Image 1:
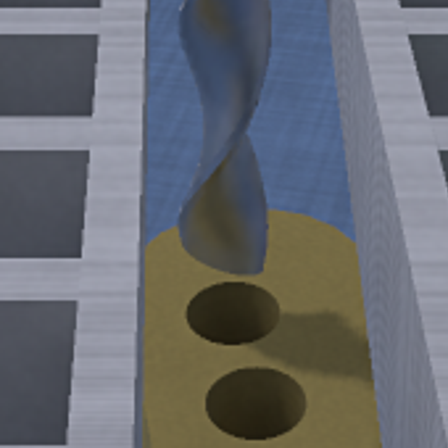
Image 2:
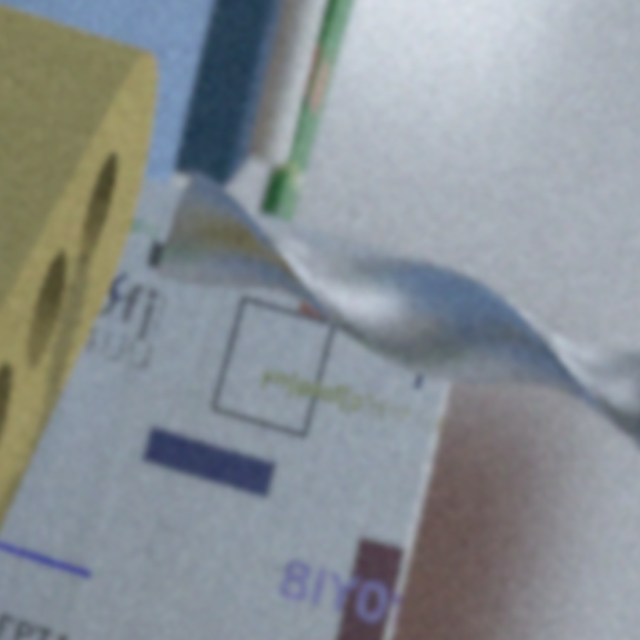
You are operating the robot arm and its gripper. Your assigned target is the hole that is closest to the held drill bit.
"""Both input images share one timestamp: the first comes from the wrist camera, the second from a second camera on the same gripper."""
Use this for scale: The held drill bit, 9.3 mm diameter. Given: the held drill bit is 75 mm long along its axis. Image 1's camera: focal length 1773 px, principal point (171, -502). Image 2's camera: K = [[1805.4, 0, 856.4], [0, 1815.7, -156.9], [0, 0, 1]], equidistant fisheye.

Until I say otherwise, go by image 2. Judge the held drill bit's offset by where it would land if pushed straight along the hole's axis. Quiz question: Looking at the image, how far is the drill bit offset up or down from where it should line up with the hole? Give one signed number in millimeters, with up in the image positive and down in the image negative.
+0.7 mm

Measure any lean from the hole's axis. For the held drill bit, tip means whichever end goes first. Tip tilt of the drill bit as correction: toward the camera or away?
As correction, the tip should be tilted 2° toward the camera.

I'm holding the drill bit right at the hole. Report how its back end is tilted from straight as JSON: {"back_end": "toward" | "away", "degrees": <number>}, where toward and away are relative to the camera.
{"back_end": "toward", "degrees": 2}

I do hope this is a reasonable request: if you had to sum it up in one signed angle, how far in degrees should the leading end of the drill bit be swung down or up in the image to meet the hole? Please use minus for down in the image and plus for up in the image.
-4°

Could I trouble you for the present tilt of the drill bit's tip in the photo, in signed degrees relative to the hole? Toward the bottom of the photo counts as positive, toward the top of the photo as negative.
-4°
